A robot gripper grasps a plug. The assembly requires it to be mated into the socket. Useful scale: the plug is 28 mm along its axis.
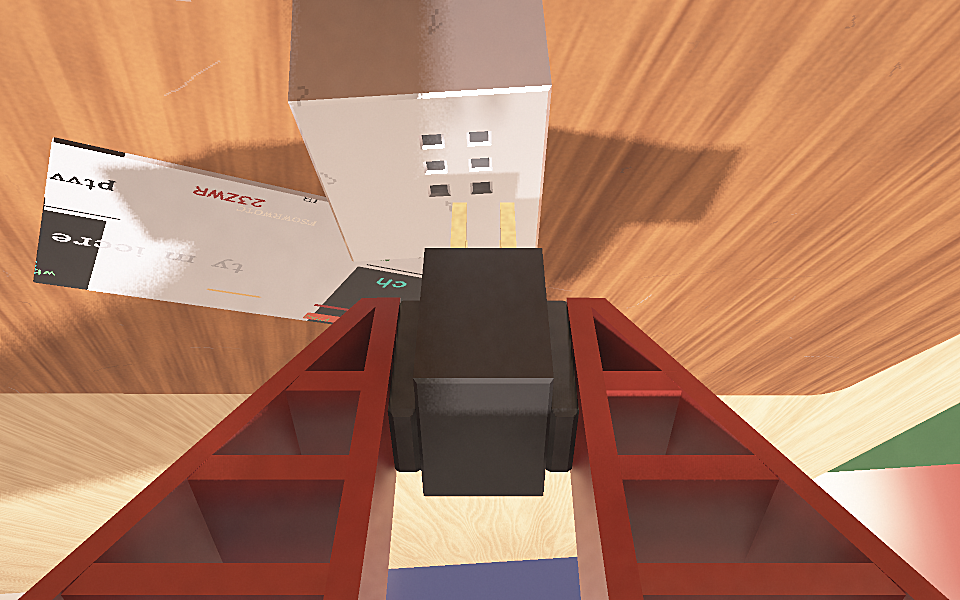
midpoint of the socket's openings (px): [458, 166]
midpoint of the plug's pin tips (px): [483, 245]
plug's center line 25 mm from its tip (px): [483, 421]
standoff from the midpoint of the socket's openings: 8.9 mm
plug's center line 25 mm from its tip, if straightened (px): [498, 469]
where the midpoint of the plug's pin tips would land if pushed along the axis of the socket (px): [478, 177]
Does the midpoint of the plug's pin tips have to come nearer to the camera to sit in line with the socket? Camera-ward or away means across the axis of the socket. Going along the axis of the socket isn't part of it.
yes
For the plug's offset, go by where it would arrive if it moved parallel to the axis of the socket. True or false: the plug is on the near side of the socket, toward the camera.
False
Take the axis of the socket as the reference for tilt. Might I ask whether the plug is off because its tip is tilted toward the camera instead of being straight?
No
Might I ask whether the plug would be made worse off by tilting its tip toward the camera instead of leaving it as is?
No
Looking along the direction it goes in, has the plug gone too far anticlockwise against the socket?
No
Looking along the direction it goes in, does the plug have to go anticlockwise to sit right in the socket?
Yes
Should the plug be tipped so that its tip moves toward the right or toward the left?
Its tip should move toward the left.
